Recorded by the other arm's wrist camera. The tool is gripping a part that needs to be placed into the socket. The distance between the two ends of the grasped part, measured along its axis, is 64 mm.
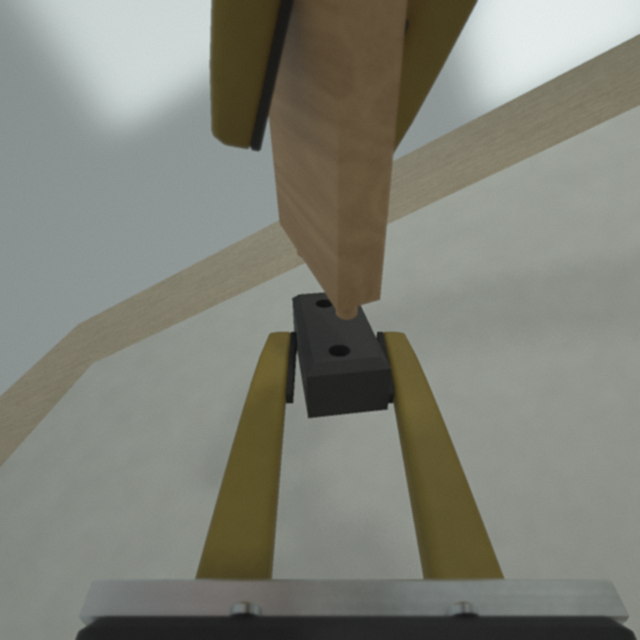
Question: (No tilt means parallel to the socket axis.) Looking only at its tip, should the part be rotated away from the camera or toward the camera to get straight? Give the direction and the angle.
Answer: Toward the camera, 13.1°
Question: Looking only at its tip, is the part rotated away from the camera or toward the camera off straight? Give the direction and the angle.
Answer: Away from the camera, 13.1°
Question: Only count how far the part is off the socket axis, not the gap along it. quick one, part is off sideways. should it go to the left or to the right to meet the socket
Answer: to the right
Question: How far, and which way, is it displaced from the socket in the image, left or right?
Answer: 1.7 mm left
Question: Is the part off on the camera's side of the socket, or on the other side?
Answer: the camera's side
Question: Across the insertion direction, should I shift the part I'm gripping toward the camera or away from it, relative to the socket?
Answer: I should shift it away from the camera.
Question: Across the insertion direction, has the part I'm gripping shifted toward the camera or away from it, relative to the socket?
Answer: It has shifted toward the camera.
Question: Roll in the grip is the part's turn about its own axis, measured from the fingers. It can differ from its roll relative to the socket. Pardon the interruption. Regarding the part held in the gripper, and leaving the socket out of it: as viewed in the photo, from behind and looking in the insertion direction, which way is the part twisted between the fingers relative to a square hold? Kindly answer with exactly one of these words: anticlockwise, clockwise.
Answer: anticlockwise
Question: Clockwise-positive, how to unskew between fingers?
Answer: +3.3°
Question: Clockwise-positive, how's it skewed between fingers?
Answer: -3.3°
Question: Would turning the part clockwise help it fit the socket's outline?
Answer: Yes.
